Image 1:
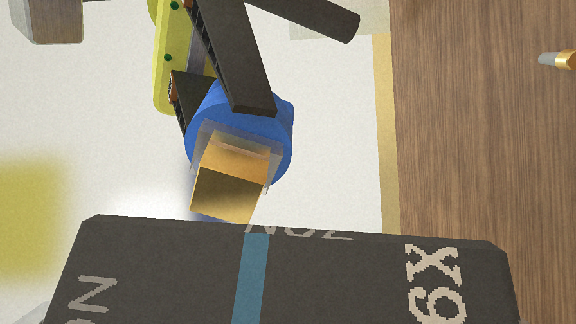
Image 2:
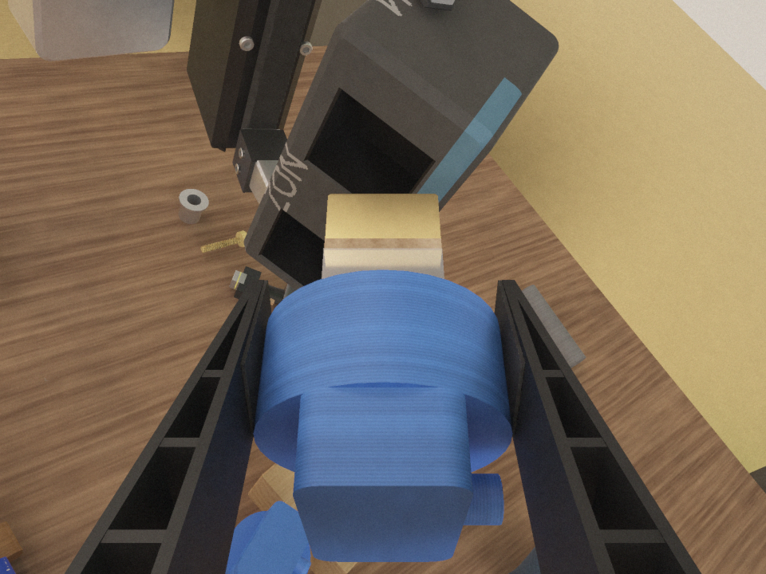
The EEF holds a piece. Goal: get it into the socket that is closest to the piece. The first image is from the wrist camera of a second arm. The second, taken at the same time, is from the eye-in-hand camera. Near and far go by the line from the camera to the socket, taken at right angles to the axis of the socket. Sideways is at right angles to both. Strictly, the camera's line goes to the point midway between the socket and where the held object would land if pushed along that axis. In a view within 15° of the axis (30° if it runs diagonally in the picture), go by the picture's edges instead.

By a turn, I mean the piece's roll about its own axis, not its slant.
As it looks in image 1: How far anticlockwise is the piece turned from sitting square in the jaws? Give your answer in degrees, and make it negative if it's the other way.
0
